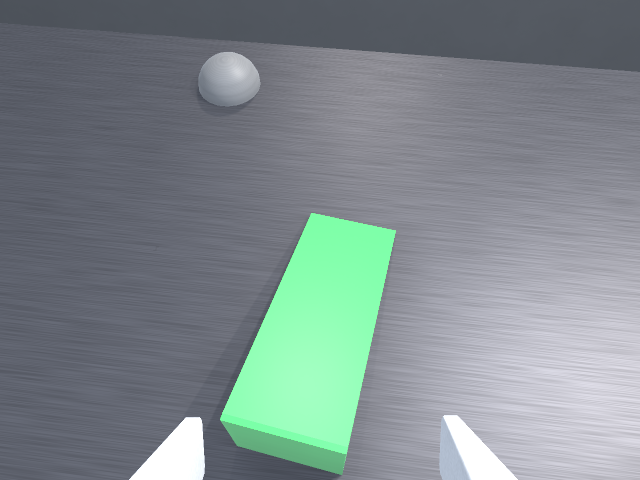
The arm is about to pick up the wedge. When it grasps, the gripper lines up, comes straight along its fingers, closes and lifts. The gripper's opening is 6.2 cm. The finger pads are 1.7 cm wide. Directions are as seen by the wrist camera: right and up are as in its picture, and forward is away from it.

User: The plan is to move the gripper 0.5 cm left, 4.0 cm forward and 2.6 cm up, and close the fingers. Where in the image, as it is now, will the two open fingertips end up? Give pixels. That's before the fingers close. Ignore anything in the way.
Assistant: (213, 320) and (397, 318)

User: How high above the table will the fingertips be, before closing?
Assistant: 3.1 cm

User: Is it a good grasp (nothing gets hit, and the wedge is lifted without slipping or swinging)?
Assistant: No
